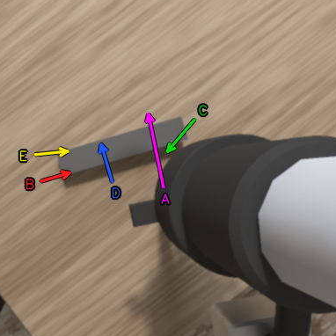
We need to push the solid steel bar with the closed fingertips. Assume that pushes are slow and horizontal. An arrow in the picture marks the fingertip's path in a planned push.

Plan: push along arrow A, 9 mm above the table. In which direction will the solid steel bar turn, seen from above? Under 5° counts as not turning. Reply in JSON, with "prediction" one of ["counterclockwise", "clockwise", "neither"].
{"prediction": "counterclockwise"}

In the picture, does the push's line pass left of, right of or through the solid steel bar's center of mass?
Right of it

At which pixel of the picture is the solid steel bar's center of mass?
[120, 146]

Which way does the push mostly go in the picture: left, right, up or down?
up
